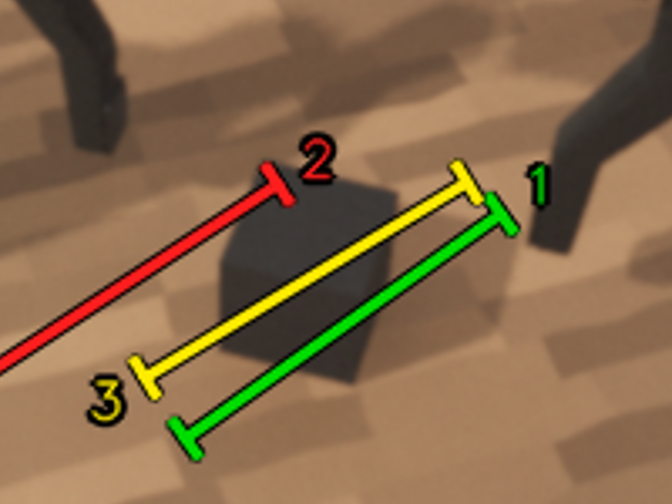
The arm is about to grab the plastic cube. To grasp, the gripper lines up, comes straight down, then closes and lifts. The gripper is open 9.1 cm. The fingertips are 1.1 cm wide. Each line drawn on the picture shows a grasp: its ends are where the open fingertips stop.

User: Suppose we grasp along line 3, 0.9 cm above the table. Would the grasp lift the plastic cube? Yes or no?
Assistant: Yes
